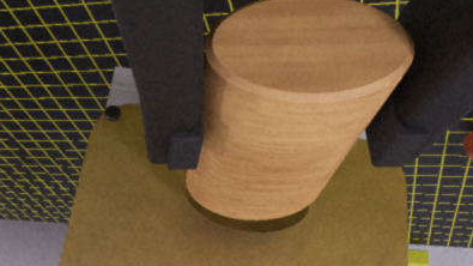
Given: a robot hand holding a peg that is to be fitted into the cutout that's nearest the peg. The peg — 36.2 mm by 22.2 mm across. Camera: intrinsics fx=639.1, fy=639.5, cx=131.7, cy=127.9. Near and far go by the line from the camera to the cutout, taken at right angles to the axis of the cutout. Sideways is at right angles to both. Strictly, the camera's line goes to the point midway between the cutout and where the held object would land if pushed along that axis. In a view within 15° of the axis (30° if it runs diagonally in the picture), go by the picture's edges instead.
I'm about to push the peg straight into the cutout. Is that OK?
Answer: Not yet. Tilt the peg's rear end 3 degrees to the far side, pivoting on its tip. Turn it 11 degrees clockwise, as seen from its rear end. Move the peg 2 mm to the far side. Then push it straight in.
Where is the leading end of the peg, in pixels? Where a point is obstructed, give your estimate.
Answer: (253,181)
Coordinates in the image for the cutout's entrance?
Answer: (246,194)
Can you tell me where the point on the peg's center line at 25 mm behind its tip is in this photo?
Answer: (268,144)
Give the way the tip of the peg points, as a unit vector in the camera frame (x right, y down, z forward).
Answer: [0.03, 0.43, 0.90]
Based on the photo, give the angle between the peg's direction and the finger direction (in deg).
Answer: 2
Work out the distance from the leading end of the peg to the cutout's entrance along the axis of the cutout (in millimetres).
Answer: 13
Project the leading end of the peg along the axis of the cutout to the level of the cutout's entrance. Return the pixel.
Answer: (245,199)
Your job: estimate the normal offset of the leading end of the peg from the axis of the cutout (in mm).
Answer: 2
